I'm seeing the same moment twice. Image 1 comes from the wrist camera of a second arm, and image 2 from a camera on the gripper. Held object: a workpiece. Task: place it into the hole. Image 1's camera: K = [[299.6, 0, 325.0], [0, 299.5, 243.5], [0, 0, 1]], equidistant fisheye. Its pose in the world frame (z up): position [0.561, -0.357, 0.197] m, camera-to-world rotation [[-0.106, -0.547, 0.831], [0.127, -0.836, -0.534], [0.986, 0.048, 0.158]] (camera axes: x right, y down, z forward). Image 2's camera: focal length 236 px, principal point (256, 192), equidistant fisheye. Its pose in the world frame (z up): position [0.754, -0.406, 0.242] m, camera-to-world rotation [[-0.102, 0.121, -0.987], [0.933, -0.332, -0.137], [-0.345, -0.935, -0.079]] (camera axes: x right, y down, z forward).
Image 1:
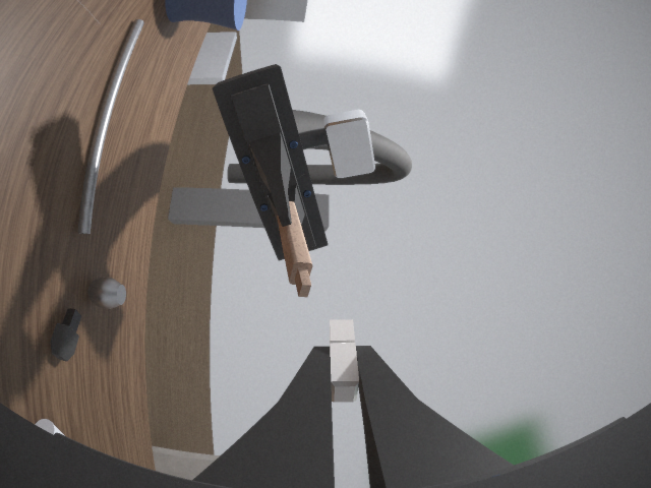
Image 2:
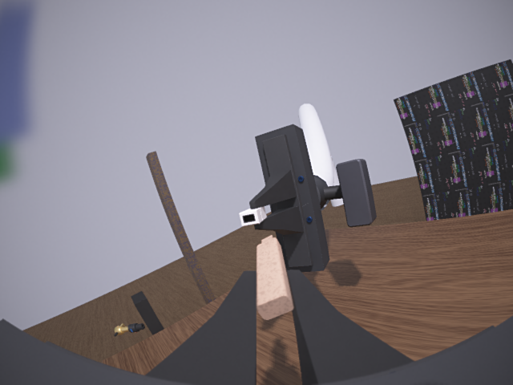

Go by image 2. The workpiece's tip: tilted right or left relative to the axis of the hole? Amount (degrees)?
12° left

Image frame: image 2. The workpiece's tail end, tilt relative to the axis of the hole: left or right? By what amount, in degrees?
12° right
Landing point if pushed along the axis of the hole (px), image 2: (270, 236)
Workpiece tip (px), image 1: (304, 291)

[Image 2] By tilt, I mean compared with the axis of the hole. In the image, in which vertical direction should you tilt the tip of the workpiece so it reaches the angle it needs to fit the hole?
Down

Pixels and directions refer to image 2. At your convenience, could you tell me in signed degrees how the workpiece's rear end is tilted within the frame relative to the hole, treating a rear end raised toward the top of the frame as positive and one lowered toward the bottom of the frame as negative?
-11°
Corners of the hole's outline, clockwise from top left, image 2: (242, 216), (253, 213), (255, 220), (244, 222)
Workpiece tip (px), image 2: (268, 240)
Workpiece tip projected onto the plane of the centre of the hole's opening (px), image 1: (303, 307)
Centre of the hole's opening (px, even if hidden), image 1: (340, 329)

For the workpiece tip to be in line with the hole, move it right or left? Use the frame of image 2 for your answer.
Left

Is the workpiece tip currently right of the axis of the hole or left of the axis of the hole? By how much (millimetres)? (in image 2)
12 mm right

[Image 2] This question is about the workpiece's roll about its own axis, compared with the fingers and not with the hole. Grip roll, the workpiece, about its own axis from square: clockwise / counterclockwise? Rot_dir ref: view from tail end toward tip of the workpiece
Counterclockwise

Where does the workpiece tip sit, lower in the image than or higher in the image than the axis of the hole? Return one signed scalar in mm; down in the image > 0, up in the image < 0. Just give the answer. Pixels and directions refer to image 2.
10
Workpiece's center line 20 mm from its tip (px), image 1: (296, 254)
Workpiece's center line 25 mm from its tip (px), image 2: (270, 263)

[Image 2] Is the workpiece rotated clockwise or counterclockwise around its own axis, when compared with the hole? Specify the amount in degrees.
15° counterclockwise
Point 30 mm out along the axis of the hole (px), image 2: (232, 228)
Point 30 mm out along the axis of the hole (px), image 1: (337, 279)
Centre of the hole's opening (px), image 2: (248, 218)
